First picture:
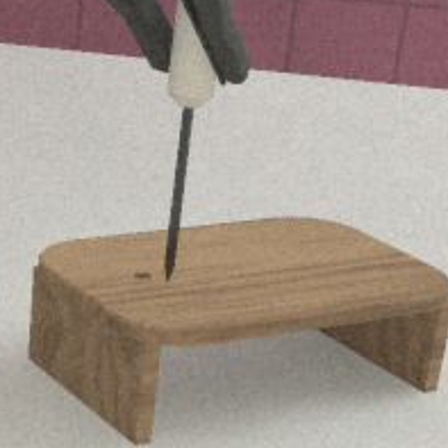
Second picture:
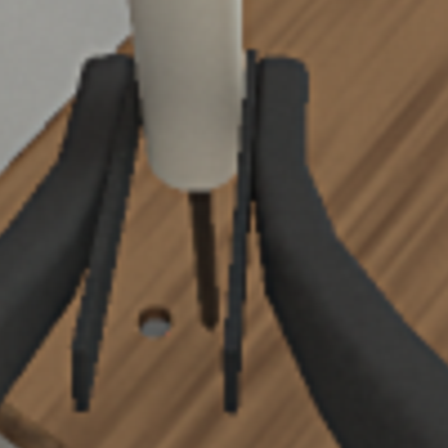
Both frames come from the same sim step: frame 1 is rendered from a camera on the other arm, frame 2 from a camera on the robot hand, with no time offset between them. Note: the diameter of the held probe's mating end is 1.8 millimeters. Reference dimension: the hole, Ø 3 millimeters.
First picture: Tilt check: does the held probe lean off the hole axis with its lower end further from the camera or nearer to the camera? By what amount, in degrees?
nearer, 2°

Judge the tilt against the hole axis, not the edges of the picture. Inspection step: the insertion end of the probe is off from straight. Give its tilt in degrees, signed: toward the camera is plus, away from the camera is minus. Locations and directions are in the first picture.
2°

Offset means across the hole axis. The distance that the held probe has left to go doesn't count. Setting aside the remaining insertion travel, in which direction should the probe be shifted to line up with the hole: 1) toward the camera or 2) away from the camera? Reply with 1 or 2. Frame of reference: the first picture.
2

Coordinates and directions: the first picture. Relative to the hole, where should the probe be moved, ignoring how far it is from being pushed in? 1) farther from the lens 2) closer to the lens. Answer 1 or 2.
1

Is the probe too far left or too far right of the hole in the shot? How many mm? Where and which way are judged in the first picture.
Right, 4.5 mm

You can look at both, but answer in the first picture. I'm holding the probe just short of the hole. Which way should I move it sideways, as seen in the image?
Left.

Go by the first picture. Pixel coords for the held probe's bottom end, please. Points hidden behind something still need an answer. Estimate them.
(167, 282)

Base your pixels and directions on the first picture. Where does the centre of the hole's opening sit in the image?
(141, 275)

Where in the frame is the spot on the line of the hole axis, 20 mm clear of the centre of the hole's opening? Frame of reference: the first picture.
(153, 160)

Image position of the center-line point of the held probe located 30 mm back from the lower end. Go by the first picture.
(189, 103)

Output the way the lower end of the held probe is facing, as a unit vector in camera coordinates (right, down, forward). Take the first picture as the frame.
[-0.08, 0.89, 0.45]

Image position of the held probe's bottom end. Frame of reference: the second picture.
(211, 331)

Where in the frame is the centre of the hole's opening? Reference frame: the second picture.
(153, 321)

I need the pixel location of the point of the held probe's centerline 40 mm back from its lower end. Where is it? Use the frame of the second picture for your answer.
(191, 87)

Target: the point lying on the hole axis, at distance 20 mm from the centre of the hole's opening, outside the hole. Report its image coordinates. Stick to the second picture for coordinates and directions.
(138, 221)

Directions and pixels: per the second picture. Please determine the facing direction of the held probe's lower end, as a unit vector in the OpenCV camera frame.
[-0.03, 0.54, 0.84]

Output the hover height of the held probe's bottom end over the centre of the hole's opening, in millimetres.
0.2 mm

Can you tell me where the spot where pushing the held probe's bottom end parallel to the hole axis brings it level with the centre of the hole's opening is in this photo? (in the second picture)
(211, 332)

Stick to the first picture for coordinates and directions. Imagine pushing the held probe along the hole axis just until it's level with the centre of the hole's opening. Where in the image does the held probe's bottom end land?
(167, 282)

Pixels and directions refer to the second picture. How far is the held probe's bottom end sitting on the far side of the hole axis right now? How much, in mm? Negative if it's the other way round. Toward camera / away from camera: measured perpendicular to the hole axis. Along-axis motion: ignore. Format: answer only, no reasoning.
-1.7
